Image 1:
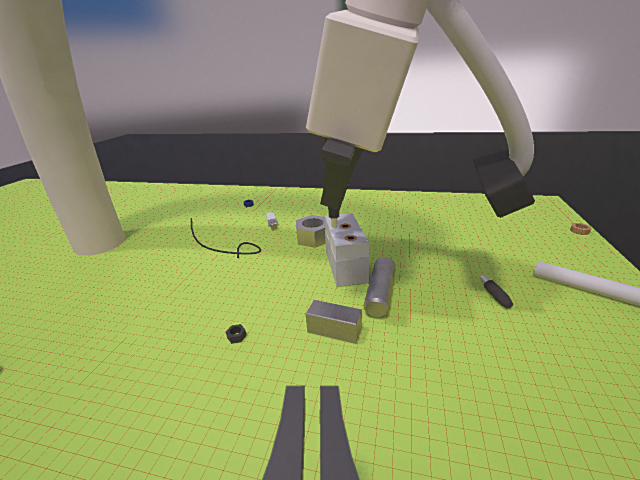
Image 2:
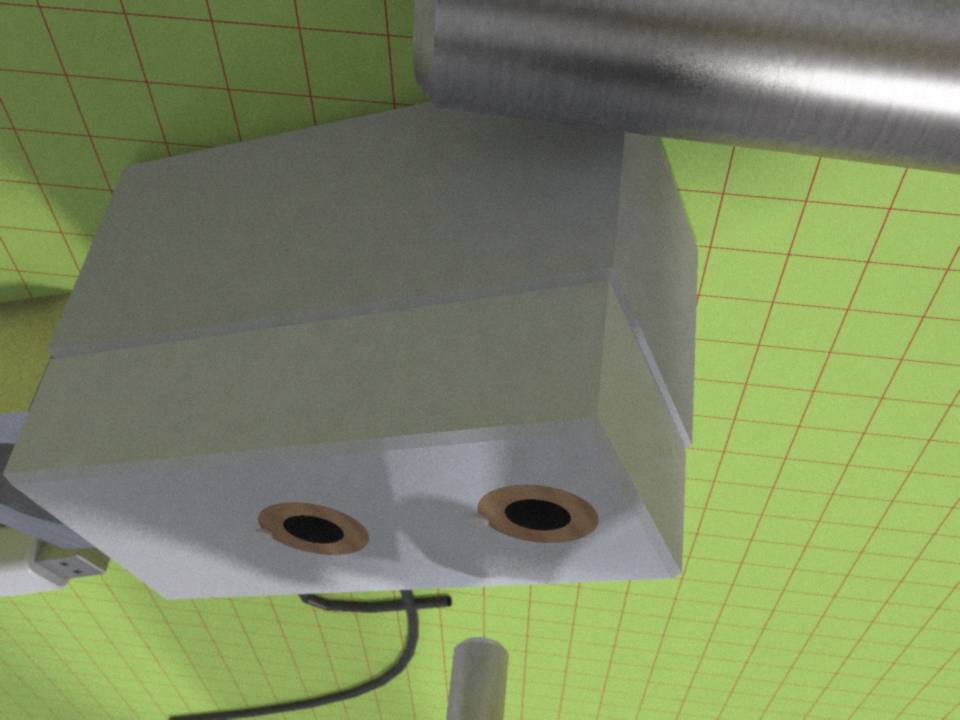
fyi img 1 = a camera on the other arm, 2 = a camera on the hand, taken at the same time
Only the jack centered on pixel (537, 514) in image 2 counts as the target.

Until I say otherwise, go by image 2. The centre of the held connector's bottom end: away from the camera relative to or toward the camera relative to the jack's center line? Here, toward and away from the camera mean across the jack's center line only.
away

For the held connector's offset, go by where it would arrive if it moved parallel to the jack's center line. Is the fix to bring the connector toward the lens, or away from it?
Toward the lens, 15.1 mm.

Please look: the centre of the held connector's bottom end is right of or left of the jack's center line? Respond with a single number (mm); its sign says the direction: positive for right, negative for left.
-3.7

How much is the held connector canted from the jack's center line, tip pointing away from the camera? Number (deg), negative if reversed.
-1

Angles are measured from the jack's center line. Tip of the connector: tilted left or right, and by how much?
Left by 2°

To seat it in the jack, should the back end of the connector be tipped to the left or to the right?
left

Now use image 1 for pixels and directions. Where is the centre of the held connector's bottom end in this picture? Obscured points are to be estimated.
(334, 227)

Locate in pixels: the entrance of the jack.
(350, 237)

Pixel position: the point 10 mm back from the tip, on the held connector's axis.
(334, 217)

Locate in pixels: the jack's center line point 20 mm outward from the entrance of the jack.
(350, 217)

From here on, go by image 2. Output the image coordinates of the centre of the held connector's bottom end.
(482, 644)

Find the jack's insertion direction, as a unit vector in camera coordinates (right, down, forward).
[0.13, -0.82, 0.56]

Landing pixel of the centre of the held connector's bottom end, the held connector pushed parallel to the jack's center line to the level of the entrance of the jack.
(491, 577)

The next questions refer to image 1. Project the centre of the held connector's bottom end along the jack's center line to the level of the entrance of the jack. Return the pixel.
(335, 234)
